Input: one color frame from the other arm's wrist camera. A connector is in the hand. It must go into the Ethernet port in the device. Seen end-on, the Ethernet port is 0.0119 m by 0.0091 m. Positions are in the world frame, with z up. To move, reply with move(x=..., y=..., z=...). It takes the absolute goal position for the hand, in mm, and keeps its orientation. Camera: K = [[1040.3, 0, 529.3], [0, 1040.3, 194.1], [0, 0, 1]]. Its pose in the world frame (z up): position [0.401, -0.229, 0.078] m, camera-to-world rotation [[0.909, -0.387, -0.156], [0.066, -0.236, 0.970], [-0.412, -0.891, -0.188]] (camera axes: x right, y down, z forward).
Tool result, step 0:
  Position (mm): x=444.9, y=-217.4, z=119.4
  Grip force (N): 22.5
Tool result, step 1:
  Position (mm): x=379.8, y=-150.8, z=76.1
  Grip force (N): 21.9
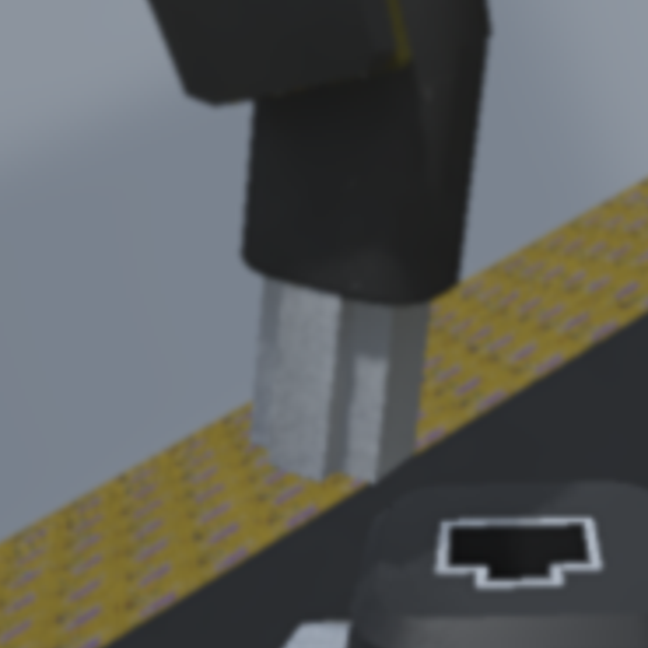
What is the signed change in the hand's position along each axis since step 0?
x=-65.1, y=66.6, z=-43.3
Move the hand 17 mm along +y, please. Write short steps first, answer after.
Now at x=379.8, y=-150.8, z=76.1
Move by x=0.0, y=17.0, z=0.0
x: 379.8 + 0.0 = 379.8
y: -150.8 + 17.0 = -133.8
z: 76.1 + 0.0 = 76.1
Final answer: move(x=379.8, y=-133.8, z=76.1)
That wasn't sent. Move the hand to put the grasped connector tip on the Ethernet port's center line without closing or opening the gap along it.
move(x=393.4, y=-148.3, z=69.9)
